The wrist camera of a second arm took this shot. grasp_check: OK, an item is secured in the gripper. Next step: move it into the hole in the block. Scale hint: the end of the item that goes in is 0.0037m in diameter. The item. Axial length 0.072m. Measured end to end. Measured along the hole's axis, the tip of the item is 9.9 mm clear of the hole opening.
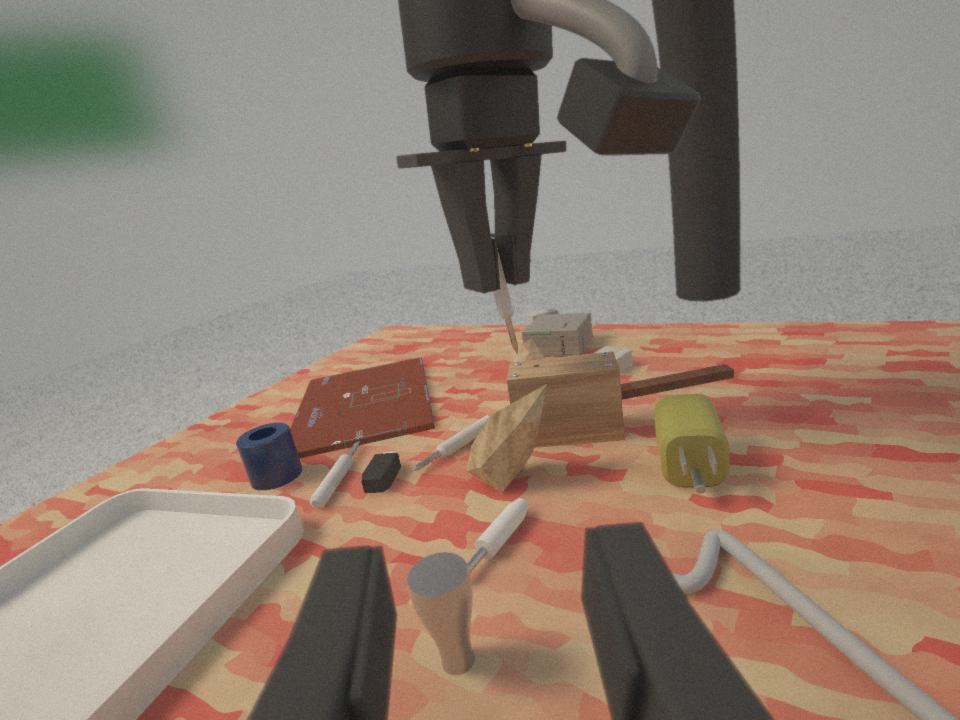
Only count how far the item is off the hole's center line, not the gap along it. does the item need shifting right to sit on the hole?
yes
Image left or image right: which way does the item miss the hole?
Image left
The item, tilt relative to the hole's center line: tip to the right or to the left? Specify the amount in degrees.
right, 6°
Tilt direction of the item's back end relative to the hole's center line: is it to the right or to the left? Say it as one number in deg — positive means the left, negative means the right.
6
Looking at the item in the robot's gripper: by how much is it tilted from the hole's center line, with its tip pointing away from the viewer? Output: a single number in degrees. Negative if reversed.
-3
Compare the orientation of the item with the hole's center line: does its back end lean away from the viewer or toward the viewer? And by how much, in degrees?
away, 3°
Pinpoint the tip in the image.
(517, 354)
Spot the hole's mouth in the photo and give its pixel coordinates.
(537, 365)
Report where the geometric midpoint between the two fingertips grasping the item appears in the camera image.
(497, 284)
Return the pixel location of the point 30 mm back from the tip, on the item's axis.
(504, 306)
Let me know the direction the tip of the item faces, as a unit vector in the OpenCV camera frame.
[0.27, 0.92, 0.28]
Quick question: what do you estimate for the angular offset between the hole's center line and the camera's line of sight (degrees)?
69°
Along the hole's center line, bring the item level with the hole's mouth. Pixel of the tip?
(519, 369)
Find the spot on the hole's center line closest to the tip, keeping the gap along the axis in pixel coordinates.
(534, 350)
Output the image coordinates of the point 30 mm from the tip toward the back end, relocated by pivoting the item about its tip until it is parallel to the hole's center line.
(510, 306)
